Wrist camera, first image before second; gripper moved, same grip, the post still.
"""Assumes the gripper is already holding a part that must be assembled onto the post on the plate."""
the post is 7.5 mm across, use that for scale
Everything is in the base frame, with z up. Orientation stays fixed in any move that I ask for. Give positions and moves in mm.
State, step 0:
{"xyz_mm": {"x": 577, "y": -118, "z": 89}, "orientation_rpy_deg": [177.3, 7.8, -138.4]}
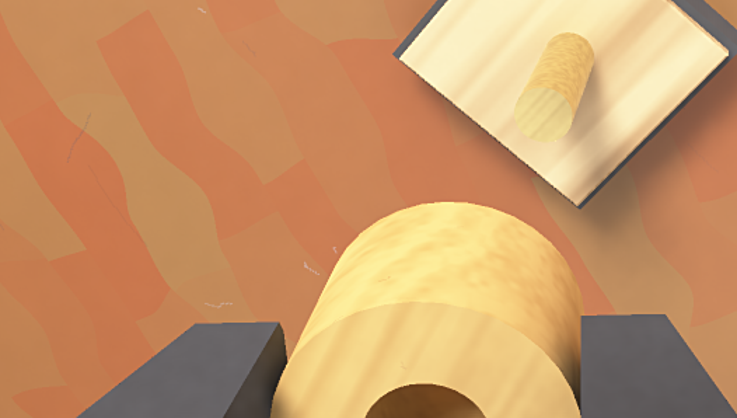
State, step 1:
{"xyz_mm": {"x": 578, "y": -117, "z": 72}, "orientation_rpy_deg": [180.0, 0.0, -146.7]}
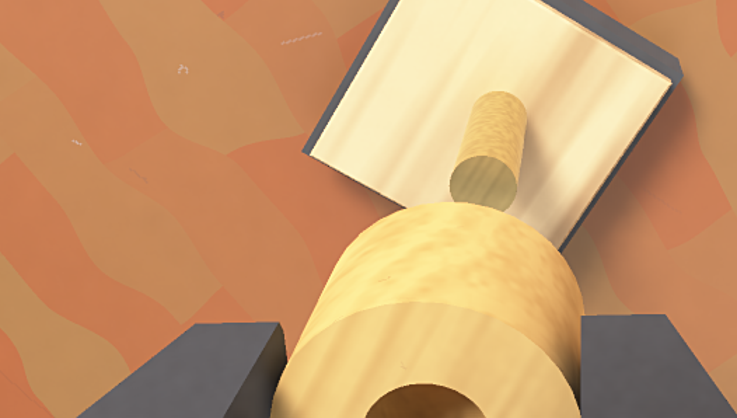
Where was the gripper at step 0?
{"x": 577, "y": -118, "z": 89}
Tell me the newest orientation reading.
[180.0, 0.0, -146.7]
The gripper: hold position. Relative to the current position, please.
{"x": 0, "y": 0, "z": 0}
